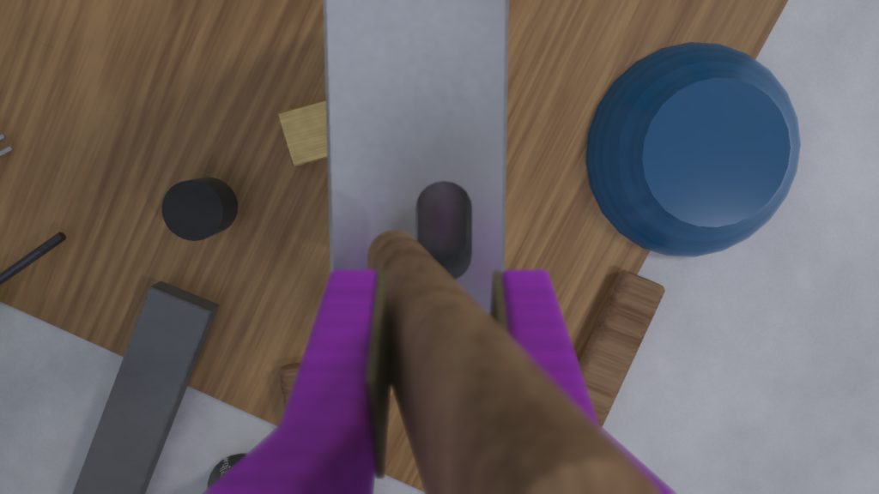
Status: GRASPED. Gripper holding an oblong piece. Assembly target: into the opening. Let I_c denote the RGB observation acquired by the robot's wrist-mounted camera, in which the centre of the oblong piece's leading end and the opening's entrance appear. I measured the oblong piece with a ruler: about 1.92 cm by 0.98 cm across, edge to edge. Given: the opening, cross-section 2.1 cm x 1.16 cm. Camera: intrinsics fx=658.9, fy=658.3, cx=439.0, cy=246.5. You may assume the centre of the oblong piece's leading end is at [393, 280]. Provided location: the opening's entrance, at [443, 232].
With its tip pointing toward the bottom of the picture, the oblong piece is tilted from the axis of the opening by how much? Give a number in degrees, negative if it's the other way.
-0.4

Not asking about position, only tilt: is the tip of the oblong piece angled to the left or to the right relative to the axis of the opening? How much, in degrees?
10.1° left

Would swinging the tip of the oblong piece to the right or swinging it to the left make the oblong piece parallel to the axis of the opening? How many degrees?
10.1° right

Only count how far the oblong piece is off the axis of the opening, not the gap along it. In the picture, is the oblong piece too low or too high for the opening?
It's too low in the picture.

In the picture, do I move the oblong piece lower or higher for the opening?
Move it higher in the picture.

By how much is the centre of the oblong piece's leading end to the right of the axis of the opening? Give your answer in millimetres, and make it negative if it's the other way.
-9.5
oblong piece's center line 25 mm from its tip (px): [414, 316]
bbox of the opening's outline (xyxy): [415, 181, 472, 281]

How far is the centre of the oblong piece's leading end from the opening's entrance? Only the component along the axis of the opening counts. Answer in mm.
Unclear when looking along the axis: about 6 to 20 mm. A look from the side would help.
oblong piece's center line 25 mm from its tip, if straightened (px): [384, 316]
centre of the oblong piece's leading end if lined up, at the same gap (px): [445, 244]
